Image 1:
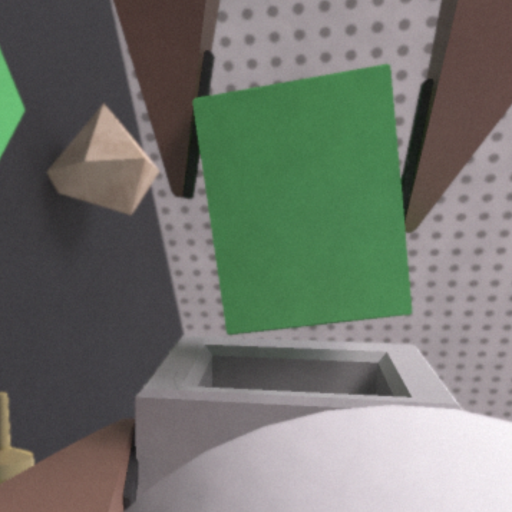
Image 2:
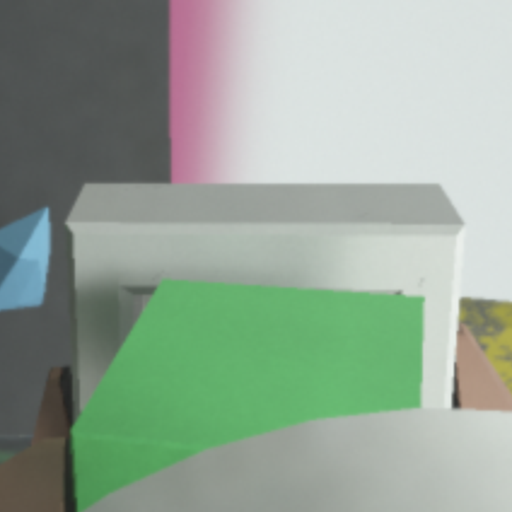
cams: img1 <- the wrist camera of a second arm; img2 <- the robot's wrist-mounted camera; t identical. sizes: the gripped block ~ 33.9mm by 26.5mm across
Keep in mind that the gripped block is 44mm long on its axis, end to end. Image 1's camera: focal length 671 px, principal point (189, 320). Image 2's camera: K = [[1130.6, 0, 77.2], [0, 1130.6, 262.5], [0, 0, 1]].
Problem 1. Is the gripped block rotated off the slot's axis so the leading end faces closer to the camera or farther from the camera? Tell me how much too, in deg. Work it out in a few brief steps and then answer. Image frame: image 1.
If it were straight, the gripped block would be seen about 80° from end-on
It's seen about 78° from end-on
Its tail end leans 80 - 78 = 2° closer to the camera, so its leading end points farther from the camera
Final answer: farther, 2 degrees
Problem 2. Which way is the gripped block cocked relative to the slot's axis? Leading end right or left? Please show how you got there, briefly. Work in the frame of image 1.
Leading end at (315, 310)
30 mm back along its center line: (297, 161)
If it were straight, that would be at (321, 159)
The difference has a component of 24.0 px left
At about 5.22 px/mm, that's 24.0 / 5.22 = 4.6 mm
Its tail end leans asin(4.6 / 30) = 9° that way, so its leading end points right
Final answer: right
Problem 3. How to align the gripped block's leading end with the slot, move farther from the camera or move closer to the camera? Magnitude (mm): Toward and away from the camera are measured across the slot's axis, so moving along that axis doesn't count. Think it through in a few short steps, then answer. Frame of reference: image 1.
Image 1: leading end at (315, 310), slot at (294, 367)
Image 2: leading end at (287, 377), slot at (256, 391)
Let g be the gap along the axis, d the offset away from image 1's camera, and s the offset to the right in image 1
s ≈ 3.8 mm
In image 1 it looks 11.7 mm out along the axis: 0.96 g + 0.26 d = 11.7
In image 2 it looks -1.9 mm out along the axis: 0.43 g - 0.9 d + 0.06 s = -1.9
Solving: g = 10.2 mm, d = 7.2 mm
Final answer: closer, 7.2 mm
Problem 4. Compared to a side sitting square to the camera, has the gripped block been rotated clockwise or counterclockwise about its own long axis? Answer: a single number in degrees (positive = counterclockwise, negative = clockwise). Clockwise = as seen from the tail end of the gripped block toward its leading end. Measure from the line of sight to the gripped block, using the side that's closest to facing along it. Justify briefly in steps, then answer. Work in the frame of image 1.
Across its leading end, its midline runs from (235, 320) to (399, 300)
Square to the camera, that would run from (235, 320) to (399, 301)
So it's rolled about 0°
Final answer: 0
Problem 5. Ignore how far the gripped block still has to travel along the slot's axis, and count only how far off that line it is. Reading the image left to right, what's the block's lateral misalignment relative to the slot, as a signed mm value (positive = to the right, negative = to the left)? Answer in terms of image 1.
+3.8 mm
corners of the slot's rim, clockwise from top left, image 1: (212, 346), (378, 353), (398, 393), (194, 383)
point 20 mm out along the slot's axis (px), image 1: (297, 266)
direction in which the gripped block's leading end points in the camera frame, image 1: [0.15, 0.97, 0.20]
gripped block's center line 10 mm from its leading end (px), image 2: (278, 411)
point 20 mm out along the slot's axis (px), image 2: (258, 458)
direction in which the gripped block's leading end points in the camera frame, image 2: [0.29, -0.35, 0.89]
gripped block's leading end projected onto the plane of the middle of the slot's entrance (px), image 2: (284, 347)
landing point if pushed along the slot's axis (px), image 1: (313, 358)
